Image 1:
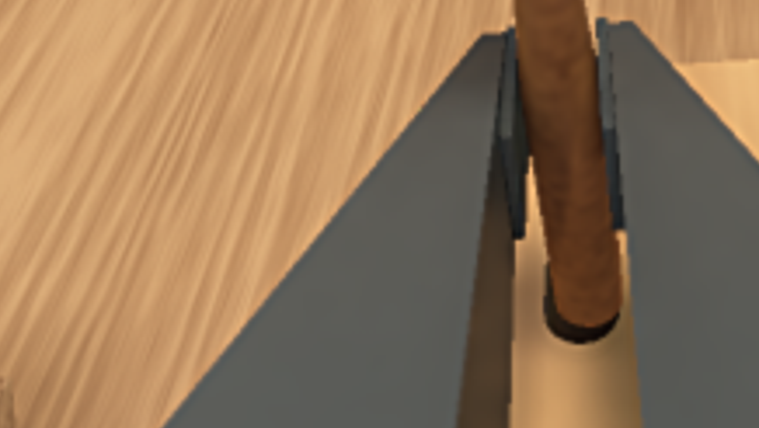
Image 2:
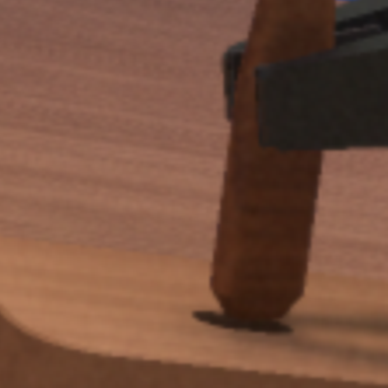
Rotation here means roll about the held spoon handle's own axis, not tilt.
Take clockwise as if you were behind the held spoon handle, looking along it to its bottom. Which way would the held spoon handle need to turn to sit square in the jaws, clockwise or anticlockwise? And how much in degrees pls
0°
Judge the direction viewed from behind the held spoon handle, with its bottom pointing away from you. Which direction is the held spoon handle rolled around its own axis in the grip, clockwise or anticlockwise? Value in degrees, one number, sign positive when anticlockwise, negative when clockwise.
0
